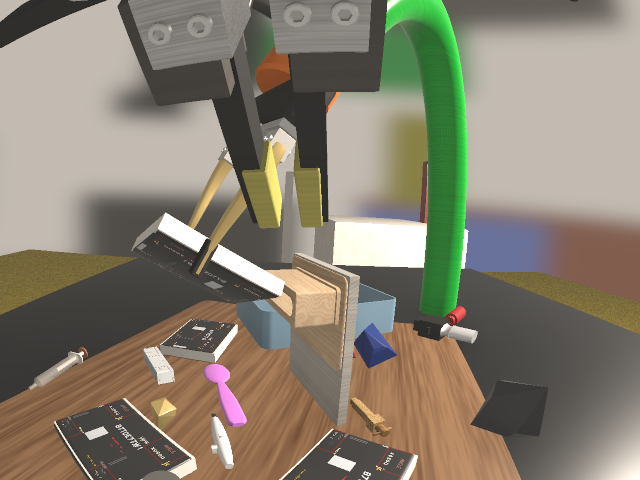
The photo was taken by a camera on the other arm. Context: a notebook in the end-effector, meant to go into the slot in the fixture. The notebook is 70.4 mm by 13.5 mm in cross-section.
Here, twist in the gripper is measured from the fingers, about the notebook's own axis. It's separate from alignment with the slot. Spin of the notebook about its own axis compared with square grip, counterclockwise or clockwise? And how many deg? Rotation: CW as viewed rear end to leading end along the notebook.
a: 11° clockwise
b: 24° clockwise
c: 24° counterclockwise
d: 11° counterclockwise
c
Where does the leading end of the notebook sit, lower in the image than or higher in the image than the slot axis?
Higher
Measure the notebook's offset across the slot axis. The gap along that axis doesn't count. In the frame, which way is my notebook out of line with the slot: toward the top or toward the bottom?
top
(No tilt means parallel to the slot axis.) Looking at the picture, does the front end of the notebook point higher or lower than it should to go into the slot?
lower
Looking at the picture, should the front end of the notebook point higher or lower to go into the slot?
higher
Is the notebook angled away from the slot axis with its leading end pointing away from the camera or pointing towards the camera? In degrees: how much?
18° away
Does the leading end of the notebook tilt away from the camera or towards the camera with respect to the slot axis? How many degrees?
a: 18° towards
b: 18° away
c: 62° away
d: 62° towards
b
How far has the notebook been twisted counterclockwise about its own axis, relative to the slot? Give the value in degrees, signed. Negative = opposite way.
24
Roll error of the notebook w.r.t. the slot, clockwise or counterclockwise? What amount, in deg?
24° counterclockwise
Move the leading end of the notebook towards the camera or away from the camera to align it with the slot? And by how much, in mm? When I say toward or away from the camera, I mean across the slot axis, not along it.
Unclear from this view: somewhere between 2 mm towards and 10 mm away. I'd look again from closer, or from another side.
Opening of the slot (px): [277, 295]
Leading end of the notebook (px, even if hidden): [255, 293]
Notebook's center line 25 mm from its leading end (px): [230, 280]
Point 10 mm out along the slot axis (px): [265, 296]
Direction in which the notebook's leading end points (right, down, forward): [0.69, 0.47, 0.55]
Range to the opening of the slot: 28.3 cm
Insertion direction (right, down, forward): [0.90, 0.01, 0.43]
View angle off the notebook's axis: 61°
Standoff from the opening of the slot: 19 mm
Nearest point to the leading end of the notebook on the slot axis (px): [254, 297]
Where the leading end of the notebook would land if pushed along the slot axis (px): [278, 292]
